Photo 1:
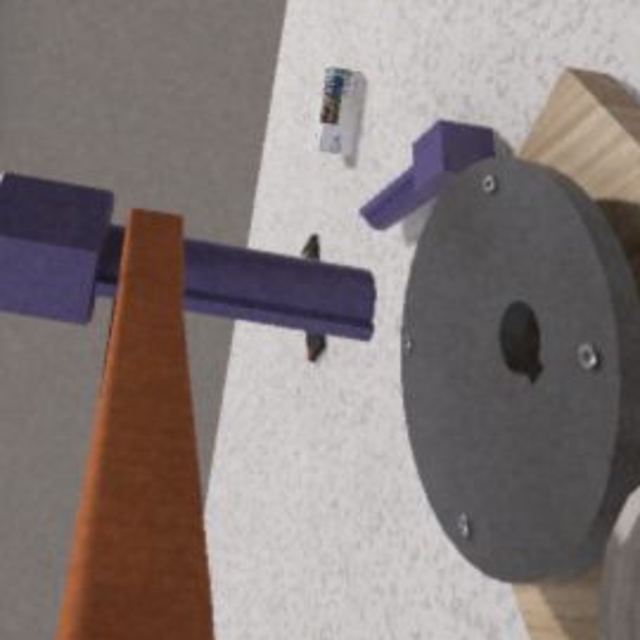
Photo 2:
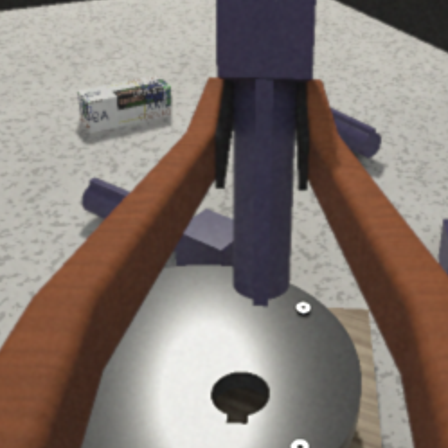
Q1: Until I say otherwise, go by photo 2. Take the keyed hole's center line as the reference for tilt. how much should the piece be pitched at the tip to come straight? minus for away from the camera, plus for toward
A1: -2°
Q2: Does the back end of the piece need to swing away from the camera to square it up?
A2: No
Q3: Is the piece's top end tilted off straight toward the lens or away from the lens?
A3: Away from the lens, 2 degrees.
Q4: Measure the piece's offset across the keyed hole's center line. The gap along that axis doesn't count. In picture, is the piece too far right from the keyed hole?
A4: Yes
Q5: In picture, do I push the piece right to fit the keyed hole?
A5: No
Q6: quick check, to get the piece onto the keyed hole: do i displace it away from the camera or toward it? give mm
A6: away from the camera, 2.0 mm
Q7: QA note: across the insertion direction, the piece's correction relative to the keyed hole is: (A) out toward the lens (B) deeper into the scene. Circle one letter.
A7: B
